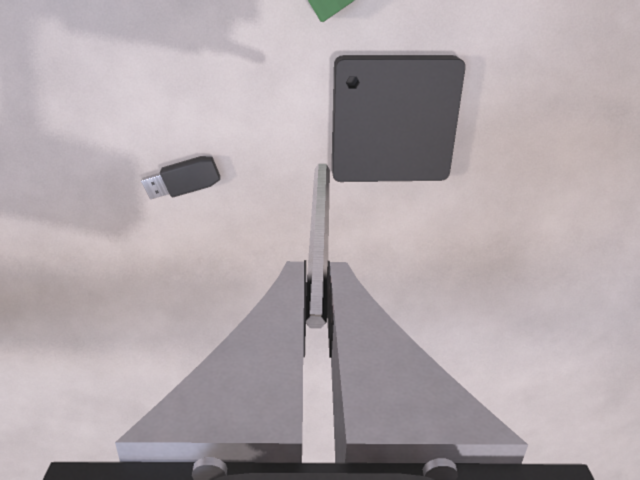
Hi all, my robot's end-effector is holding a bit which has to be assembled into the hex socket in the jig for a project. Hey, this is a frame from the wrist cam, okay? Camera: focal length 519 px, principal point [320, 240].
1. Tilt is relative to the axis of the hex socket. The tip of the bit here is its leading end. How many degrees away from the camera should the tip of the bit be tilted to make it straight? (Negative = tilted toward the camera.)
4°
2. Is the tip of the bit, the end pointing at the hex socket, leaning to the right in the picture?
Yes
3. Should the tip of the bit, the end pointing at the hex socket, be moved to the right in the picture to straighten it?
No
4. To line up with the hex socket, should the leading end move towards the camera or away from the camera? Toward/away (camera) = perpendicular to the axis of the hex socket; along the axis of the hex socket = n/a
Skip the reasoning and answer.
Towards
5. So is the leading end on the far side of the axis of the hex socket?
Yes
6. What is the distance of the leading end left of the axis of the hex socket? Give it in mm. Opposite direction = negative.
23
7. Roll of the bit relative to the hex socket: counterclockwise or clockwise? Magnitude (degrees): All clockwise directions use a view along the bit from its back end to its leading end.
Clockwise, 1°
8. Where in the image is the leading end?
[322, 169]
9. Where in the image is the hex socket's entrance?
[352, 82]
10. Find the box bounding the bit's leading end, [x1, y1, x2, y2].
[314, 162, 329, 175]
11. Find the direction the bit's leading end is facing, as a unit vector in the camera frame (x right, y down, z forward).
[0.02, -0.59, 0.81]
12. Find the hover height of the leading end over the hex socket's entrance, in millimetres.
83 mm
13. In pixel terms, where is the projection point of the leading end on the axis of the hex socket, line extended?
[379, 138]
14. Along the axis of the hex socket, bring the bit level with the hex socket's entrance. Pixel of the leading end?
[311, 106]
